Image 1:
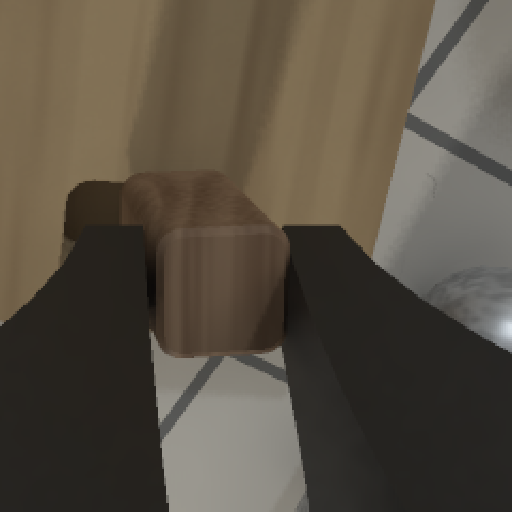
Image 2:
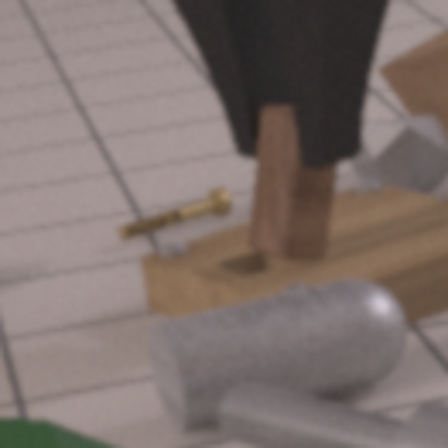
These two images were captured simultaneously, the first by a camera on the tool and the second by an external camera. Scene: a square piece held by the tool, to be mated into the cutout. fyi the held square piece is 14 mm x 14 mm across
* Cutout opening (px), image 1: (122, 236)
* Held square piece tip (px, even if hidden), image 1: (175, 224)
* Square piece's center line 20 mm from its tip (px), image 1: (205, 267)
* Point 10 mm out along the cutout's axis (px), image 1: (125, 277)
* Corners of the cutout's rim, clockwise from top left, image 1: (68, 179), (188, 189), (173, 291), (58, 282)
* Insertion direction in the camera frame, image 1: [-0.03, -0.53, 0.85]
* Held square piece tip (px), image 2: (286, 252)
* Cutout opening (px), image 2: (258, 260)
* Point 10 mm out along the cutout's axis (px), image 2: (251, 216)
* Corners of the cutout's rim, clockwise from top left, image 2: (210, 263), (266, 245), (305, 257), (249, 276)
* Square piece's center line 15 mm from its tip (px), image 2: (294, 183)
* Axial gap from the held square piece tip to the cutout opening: 2 mm
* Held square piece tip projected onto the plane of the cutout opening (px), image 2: (287, 261)
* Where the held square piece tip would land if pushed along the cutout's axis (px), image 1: (174, 216)

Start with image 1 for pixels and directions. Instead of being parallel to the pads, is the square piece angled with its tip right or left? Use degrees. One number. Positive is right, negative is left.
-7

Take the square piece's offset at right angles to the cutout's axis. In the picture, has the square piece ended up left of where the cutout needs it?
No

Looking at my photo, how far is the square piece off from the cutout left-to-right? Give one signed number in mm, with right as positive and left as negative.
+7 mm

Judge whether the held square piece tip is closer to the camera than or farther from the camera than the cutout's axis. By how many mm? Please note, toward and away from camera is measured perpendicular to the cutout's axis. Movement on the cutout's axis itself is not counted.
2 mm closer

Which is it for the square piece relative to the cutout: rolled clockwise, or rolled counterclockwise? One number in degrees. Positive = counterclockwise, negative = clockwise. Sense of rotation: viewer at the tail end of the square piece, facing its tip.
6

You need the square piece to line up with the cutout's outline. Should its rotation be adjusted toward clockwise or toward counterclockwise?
It should be adjusted toward clockwise.

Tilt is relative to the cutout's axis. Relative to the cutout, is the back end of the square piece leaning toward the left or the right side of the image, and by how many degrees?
Toward the right side, 7 degrees

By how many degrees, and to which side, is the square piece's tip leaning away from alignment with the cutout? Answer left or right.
7 degrees, left

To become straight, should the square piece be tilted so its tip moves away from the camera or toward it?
It should be tilted so its tip moves toward the camera.

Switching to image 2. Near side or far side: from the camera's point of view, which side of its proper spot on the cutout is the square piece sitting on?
Near side

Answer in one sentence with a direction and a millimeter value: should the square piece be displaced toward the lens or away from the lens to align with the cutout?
It should be displaced 3 mm away from the lens.
